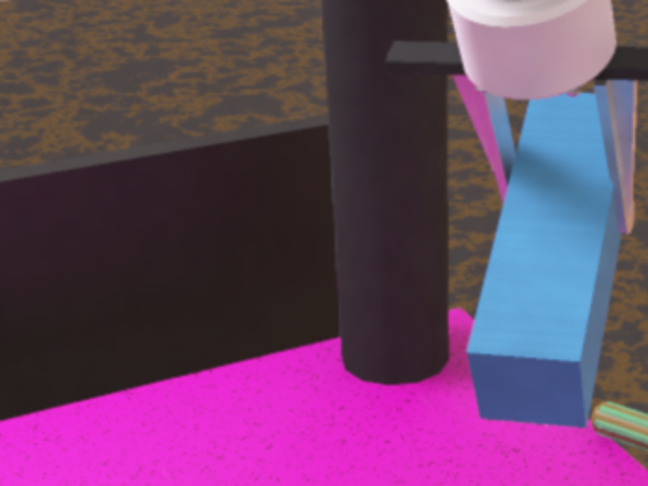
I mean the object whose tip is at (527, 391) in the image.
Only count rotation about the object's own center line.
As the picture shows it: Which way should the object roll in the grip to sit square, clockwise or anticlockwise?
anticlockwise

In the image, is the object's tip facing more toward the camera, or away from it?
toward

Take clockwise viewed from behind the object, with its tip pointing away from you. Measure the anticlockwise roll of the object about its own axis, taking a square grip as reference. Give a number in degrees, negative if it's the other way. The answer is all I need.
+5

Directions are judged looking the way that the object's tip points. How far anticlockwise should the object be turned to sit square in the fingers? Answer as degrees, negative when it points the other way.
-5
